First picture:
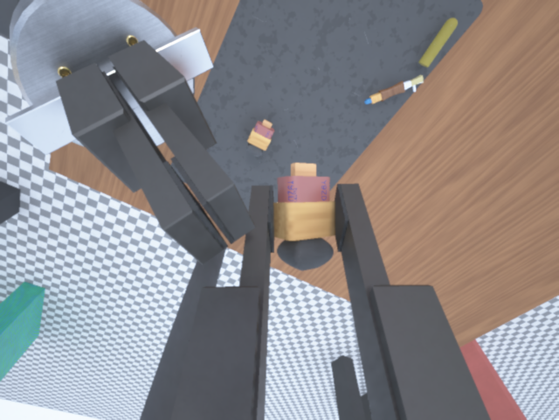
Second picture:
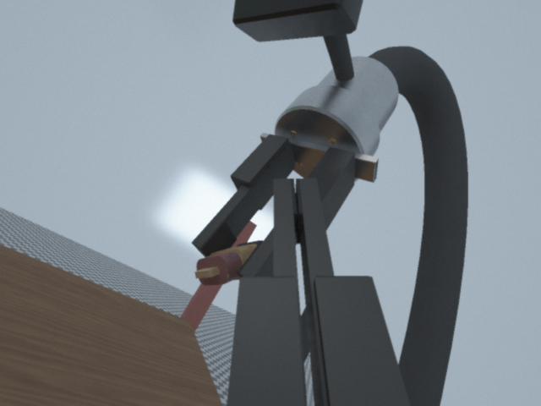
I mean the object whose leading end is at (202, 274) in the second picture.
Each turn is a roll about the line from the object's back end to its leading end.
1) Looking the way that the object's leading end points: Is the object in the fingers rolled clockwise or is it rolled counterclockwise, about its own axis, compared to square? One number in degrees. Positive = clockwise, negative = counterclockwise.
32
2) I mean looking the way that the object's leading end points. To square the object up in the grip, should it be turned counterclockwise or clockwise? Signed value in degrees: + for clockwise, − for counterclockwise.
-32
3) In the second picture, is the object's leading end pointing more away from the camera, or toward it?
toward
